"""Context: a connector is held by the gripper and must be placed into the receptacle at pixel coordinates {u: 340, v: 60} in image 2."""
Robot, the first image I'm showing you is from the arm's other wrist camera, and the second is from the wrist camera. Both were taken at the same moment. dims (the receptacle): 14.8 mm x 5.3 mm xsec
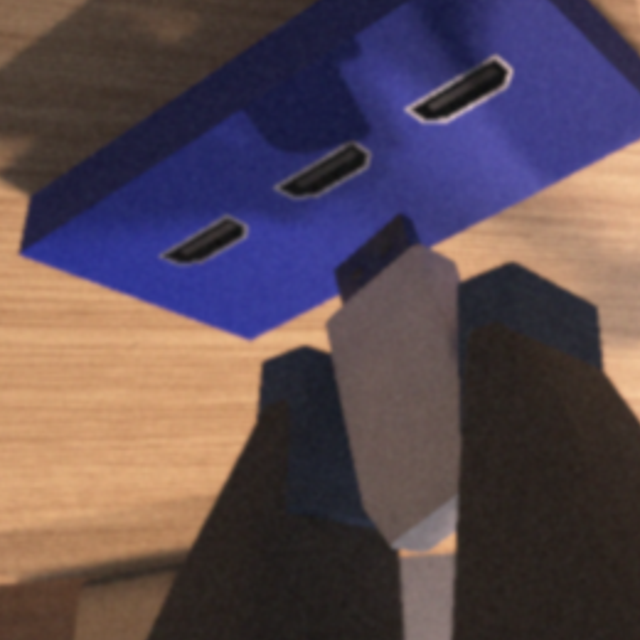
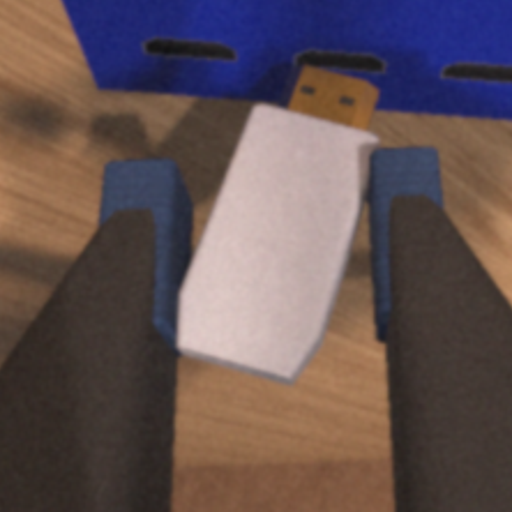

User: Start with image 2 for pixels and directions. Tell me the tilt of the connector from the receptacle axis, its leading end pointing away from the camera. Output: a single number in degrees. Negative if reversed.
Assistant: -1
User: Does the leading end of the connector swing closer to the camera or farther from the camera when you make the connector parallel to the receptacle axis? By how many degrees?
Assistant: 1° farther
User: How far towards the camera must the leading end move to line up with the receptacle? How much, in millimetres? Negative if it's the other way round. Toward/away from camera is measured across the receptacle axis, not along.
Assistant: -9.4
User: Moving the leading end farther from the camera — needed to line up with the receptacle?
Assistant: yes
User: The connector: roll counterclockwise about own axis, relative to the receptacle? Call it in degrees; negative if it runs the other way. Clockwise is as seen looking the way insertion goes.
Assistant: 3
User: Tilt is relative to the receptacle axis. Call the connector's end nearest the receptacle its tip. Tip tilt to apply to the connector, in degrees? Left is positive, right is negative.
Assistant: +13°
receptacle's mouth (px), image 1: (326, 173)
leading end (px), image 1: (376, 245)
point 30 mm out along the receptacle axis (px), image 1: (331, 360)
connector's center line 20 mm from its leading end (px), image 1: (406, 353)
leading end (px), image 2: (335, 78)
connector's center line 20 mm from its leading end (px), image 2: (294, 196)
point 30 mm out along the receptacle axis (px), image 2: (326, 232)
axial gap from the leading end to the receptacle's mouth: 8.6 mm
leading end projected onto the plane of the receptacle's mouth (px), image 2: (339, 31)
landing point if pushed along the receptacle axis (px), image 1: (374, 198)
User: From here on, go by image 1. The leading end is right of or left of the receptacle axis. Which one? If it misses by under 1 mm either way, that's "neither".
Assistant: right
